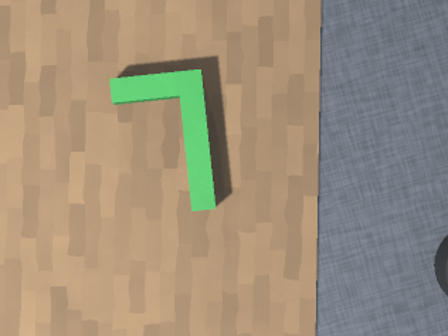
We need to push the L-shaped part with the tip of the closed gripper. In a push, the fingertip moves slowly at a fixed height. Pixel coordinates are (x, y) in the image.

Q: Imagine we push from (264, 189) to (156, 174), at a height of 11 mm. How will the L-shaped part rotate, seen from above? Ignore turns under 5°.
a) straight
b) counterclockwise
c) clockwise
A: c
